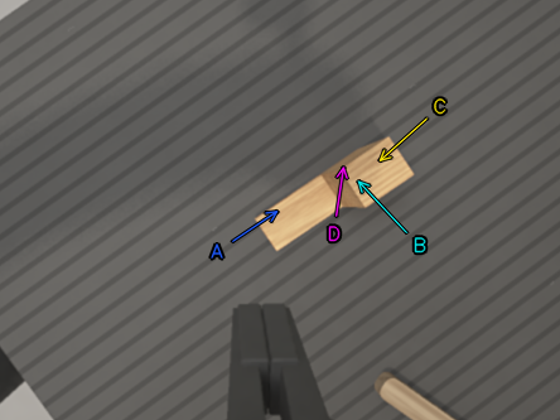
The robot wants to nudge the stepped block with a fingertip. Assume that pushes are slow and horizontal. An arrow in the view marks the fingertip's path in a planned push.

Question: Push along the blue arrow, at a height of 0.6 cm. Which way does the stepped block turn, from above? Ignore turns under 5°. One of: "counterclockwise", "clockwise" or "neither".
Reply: neither
